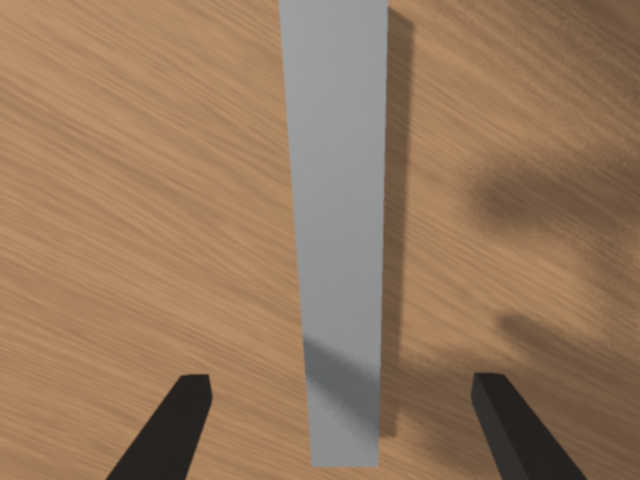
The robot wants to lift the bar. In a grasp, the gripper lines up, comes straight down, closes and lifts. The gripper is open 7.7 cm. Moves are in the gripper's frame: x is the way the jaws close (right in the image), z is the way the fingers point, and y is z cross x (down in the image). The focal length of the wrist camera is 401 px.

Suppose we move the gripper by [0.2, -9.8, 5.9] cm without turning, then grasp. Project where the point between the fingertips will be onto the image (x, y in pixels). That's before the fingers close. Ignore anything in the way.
[337, 29]

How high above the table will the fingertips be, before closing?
0.7 cm

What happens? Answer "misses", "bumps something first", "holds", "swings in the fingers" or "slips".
holds

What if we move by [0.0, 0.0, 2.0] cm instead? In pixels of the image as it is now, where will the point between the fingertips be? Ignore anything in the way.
[338, 341]
